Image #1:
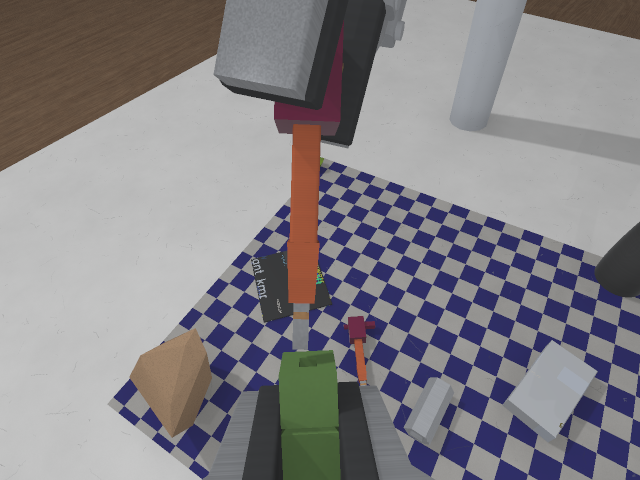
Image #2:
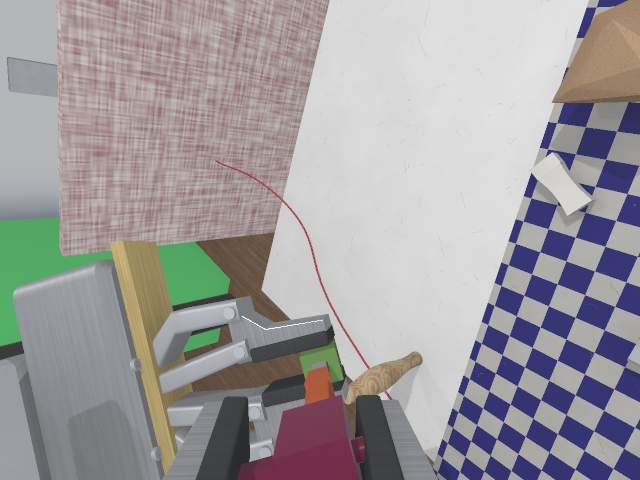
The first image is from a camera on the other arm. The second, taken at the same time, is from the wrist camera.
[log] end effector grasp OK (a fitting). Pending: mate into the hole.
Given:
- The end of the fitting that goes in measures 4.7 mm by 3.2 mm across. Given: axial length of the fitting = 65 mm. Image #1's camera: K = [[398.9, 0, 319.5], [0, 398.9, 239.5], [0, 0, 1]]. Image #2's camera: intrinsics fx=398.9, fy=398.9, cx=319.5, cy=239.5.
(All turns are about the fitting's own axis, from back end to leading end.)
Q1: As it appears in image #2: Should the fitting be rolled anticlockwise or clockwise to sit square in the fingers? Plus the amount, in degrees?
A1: clockwise, 16.1°
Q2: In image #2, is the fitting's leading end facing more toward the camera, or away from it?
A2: away
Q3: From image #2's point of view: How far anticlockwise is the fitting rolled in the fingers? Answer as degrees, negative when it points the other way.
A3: 16.1
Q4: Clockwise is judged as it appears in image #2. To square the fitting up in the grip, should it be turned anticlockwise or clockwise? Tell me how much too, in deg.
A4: clockwise, 16.1°
